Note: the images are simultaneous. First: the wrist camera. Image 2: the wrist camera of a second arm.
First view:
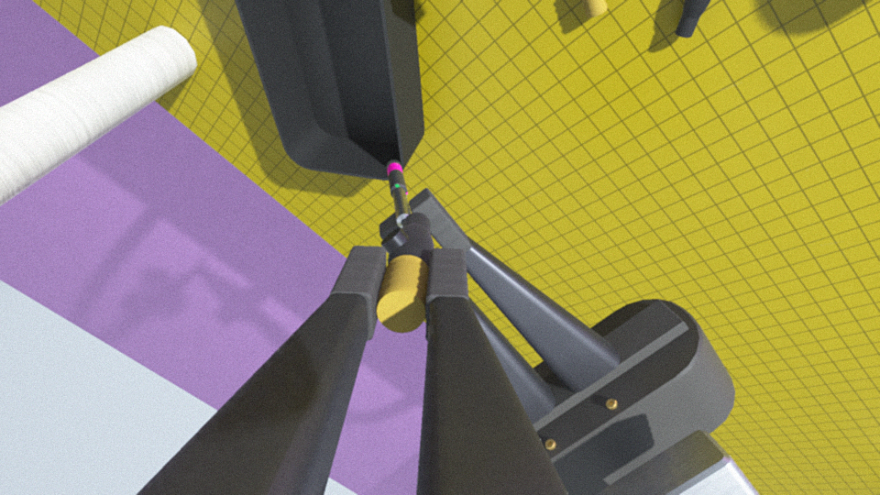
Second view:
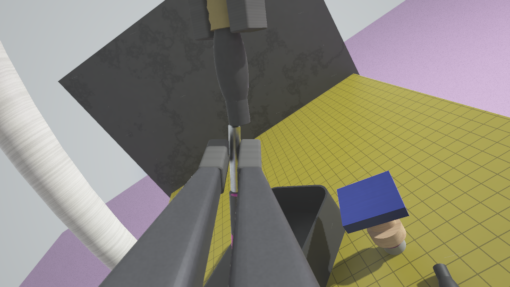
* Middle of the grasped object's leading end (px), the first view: [417, 225]
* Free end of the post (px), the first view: [404, 222]
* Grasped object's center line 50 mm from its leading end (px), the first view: [405, 290]
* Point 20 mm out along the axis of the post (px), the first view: [409, 243]
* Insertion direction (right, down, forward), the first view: [-0.13, -0.39, 0.91]
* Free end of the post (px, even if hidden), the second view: [234, 123]
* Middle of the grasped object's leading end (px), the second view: [239, 123]
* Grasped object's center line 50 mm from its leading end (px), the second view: [222, 5]
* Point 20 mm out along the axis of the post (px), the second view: [232, 80]
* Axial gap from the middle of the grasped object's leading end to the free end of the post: 1 mm
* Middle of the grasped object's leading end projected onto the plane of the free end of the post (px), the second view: [239, 125]
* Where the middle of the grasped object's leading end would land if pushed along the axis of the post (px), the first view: [416, 224]
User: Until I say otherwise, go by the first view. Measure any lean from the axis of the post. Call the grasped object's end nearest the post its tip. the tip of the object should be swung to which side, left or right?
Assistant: left
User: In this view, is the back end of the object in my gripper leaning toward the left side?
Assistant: Yes
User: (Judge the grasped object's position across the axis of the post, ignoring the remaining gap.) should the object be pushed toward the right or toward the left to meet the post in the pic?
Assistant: toward the left
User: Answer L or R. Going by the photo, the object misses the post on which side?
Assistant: R
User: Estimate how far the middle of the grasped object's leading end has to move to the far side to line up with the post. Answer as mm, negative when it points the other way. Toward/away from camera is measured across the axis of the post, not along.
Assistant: -2
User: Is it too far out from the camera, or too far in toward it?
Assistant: Too far out from the camera, 2 mm.
